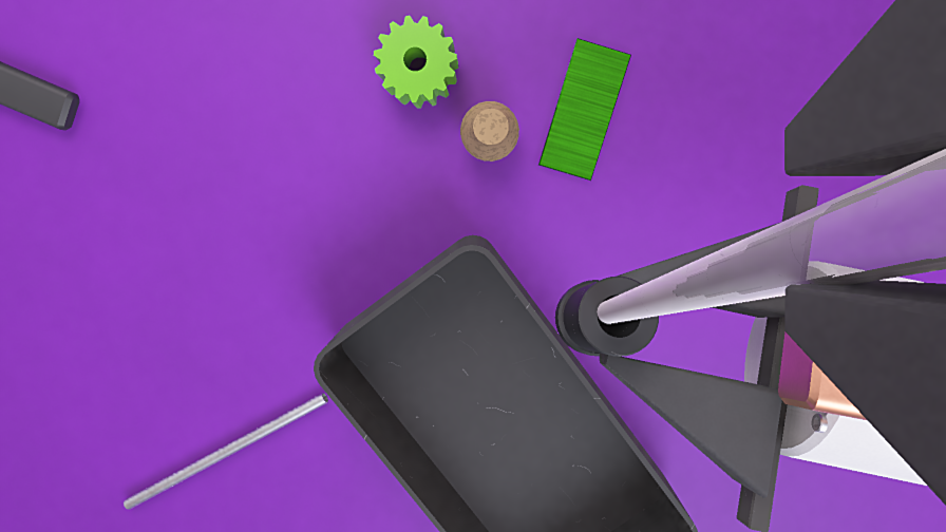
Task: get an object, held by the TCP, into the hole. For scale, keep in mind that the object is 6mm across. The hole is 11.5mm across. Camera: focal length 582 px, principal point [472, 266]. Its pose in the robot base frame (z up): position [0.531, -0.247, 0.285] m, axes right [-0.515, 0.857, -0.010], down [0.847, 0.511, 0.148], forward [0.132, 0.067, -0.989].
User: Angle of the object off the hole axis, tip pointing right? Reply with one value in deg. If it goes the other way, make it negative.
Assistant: 4

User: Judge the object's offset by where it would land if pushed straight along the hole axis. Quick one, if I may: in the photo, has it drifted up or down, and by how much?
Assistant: Up, 1.0 mm

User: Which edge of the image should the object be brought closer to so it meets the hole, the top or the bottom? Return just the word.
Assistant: bottom

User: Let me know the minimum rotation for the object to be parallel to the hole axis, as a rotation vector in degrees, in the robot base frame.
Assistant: [-4, -1, -1]

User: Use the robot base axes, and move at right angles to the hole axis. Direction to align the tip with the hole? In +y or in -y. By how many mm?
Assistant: 2.9 mm +y

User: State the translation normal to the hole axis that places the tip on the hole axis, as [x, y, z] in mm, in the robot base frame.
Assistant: [-0.7, 2.9, 0.3]

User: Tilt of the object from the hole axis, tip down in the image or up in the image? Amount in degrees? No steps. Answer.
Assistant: 1° down
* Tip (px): [608, 312]
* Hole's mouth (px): [618, 316]
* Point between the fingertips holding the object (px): [831, 229]
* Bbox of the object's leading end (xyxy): [597, 301, 620, 323]
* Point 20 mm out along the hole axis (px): [638, 314]
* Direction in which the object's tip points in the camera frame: [0.09, 0.12, 0.99]

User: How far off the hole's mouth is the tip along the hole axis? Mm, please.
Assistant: Can't tell exactly from nearly end-on: probably 0 to 7 mm. A look from the side would settle it.
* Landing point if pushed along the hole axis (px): [608, 312]
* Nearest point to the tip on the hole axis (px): [619, 315]
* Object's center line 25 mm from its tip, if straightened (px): [632, 309]
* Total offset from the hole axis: 3.0 mm
